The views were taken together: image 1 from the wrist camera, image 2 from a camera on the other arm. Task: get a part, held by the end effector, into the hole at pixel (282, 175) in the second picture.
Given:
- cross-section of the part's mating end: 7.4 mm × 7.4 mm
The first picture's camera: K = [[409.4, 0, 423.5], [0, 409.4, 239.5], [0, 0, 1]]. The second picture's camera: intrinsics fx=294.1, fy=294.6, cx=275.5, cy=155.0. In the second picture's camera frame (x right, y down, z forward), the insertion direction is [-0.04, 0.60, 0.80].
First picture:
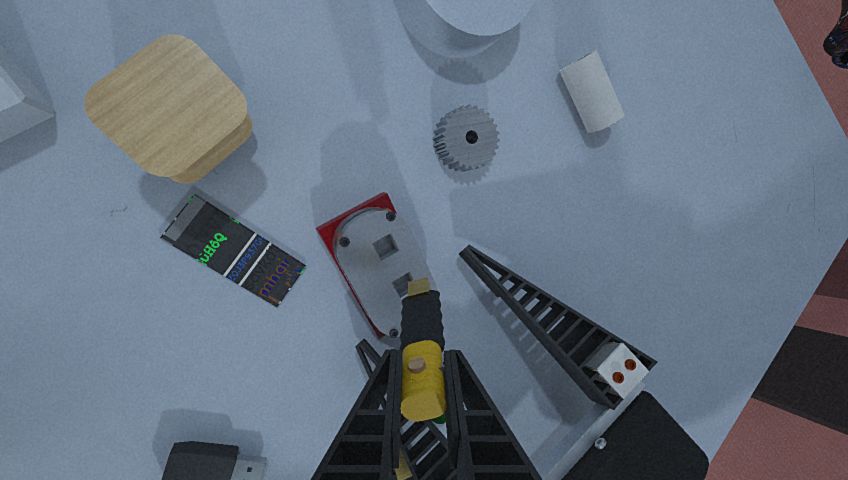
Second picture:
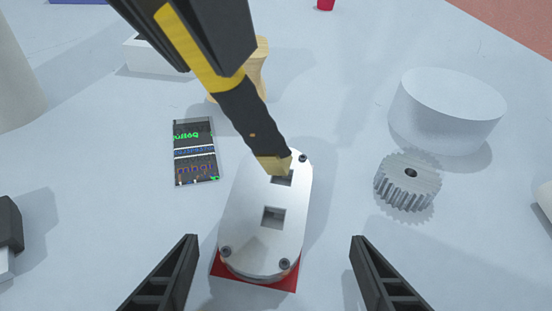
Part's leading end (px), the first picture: [420, 287]
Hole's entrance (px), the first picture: [386, 247]
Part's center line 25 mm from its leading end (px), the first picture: [421, 327]
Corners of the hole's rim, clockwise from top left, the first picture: [373, 243], [390, 233], [399, 251], [381, 261]
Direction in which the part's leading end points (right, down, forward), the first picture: [-0.02, -0.41, 0.91]
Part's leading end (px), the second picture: [281, 166]
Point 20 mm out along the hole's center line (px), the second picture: [284, 146]
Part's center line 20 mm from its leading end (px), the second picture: [255, 127]
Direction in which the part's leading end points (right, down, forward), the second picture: [0.38, 0.61, 0.70]
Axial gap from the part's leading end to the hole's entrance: 24 mm
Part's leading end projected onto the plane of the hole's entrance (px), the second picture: [278, 199]
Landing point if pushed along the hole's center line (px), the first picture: [398, 270]
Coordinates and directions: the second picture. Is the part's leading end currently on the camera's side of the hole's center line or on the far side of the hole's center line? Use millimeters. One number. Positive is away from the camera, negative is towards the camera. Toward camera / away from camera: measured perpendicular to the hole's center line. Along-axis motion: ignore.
-12
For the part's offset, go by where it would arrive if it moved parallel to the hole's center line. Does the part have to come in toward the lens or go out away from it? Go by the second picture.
out
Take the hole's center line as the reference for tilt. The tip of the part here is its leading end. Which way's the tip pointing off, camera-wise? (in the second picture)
Toward the camera.
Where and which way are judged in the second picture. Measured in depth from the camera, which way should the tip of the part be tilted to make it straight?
Away from the camera
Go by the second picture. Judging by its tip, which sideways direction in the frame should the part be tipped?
Left
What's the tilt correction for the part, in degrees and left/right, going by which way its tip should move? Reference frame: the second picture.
25° left
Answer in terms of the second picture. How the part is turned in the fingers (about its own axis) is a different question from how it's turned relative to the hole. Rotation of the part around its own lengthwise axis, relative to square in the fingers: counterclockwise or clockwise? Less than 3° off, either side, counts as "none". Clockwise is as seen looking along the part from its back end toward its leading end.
Counterclockwise
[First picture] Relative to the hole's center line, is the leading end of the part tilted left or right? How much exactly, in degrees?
22° right
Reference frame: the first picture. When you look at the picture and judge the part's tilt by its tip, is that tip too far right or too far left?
The tip is too far right.
